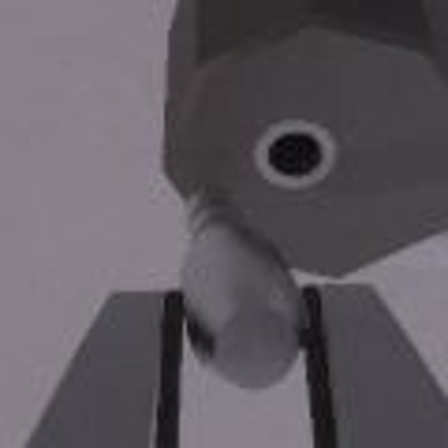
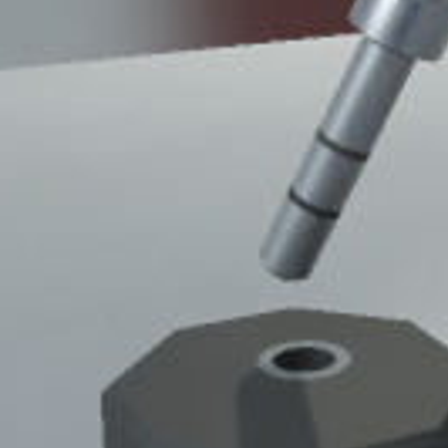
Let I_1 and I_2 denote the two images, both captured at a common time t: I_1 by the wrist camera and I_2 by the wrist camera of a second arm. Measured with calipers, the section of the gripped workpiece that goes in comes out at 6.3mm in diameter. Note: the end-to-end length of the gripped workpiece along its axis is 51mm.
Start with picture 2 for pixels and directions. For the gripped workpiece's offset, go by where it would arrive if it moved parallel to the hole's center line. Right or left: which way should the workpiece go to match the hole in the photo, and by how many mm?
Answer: Right, 2.3 mm

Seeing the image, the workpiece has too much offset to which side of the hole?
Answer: The left

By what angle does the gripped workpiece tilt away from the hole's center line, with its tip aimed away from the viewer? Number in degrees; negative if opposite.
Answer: 8

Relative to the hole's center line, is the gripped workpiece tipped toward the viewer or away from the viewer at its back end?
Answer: Toward

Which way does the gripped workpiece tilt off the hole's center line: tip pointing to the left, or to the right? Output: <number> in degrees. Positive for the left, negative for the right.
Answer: 25

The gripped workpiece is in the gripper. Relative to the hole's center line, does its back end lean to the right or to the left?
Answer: Right

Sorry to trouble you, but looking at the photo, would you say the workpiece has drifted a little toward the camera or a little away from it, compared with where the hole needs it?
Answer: away

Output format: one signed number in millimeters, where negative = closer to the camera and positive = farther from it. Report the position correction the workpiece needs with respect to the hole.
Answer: -10.6

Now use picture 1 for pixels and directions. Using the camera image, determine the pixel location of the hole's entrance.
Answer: (295, 154)

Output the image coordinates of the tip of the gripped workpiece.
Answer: (210, 211)

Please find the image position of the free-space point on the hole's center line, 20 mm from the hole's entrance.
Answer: (305, 265)

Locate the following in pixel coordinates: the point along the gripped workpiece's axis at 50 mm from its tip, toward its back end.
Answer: (254, 344)

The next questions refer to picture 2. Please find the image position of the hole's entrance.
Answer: (304, 359)

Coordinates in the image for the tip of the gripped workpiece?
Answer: (281, 270)

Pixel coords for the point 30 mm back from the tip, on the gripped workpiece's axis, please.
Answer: (395, 36)

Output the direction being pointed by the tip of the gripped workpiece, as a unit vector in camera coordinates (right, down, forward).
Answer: [-0.42, 0.86, 0.29]

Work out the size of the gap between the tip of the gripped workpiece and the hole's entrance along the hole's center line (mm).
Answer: 6.2 mm

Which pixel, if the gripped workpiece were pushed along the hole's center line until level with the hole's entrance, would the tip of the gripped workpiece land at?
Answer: (282, 322)

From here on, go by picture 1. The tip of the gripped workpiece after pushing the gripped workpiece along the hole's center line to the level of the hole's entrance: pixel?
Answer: (210, 179)
